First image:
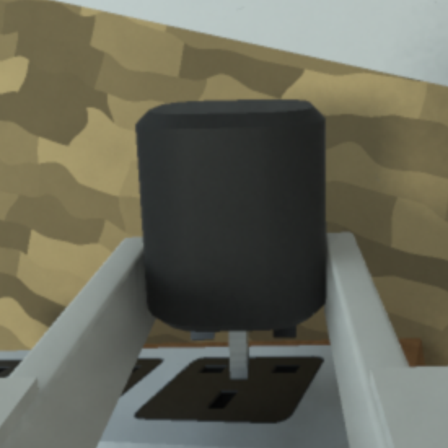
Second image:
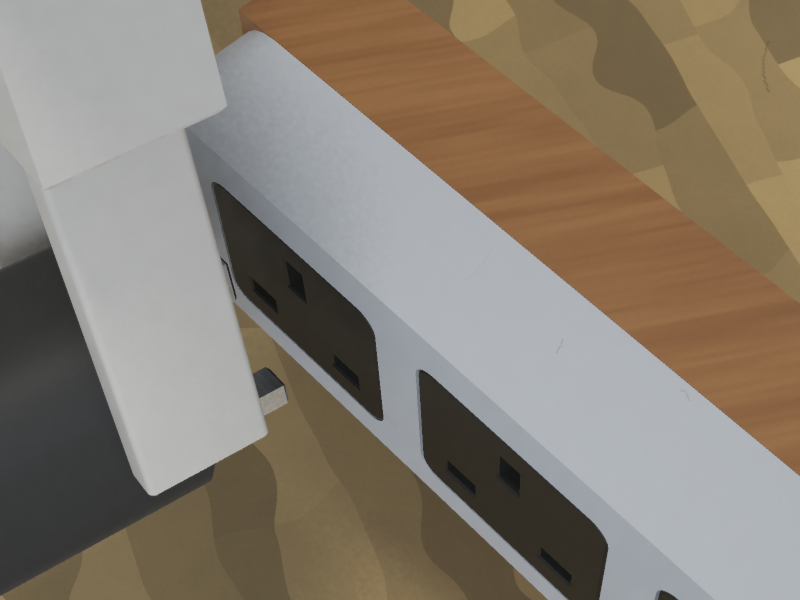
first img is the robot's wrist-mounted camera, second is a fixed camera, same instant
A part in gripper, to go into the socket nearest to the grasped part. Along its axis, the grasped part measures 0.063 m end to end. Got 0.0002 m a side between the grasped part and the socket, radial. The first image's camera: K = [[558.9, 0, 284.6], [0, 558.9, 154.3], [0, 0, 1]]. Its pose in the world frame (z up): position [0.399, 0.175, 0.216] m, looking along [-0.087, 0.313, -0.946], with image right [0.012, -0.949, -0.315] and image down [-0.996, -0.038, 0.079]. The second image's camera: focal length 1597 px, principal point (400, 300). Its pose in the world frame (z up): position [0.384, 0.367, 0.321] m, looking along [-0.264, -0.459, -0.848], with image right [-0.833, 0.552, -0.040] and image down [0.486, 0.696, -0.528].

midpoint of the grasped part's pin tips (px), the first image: (242, 354)
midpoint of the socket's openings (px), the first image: (234, 385)
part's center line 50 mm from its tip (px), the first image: (235, 160)
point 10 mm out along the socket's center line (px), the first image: (228, 347)
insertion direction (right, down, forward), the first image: [0.15, 0.99, 0.03]
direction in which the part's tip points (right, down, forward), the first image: [0.02, 0.98, 0.17]
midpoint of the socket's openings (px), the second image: (298, 304)
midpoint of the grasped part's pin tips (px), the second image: (237, 310)
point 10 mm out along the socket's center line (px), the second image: (254, 338)
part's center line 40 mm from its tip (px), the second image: (24, 418)
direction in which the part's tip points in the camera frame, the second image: [0.83, -0.44, 0.34]
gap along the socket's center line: 9.3 mm
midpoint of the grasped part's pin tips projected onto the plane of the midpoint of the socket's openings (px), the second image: (278, 278)
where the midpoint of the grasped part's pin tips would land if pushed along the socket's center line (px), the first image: (247, 390)
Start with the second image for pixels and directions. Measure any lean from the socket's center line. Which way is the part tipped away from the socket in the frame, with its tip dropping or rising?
dropping
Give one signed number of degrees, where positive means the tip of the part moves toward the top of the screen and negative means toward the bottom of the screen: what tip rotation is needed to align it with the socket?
11
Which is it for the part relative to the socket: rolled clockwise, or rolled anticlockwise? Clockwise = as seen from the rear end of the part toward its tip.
anticlockwise
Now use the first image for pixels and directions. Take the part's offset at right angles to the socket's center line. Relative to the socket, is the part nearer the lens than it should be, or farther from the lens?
Nearer
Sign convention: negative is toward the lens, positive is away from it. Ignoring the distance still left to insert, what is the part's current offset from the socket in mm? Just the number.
-4.8
